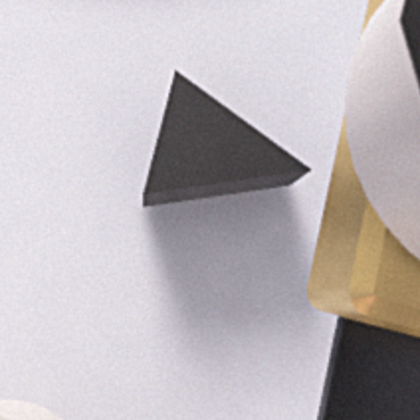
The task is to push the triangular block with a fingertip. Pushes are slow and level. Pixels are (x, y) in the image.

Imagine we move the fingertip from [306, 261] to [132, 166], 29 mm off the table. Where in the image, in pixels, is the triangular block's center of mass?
[205, 153]

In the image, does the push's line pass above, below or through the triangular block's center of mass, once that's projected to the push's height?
Below it

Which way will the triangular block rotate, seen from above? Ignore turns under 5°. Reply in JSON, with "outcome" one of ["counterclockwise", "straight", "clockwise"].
{"outcome": "clockwise"}
